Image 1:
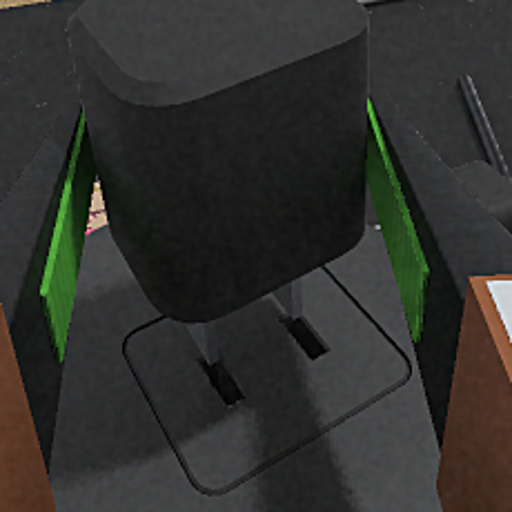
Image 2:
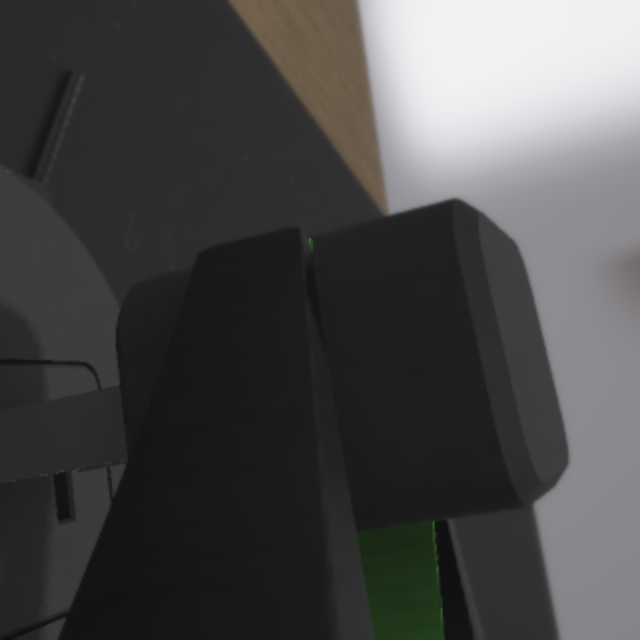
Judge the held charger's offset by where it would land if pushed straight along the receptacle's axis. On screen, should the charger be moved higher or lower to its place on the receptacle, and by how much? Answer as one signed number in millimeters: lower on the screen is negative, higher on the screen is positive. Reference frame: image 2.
-4.0 mm
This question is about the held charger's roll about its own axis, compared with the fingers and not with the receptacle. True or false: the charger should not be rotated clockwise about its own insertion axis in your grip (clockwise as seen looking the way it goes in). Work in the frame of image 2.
False
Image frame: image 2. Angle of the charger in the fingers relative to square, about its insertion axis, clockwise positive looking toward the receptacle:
-27.1°
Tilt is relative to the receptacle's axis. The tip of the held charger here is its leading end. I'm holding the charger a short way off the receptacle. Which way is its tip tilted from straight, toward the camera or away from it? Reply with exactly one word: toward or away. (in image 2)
away
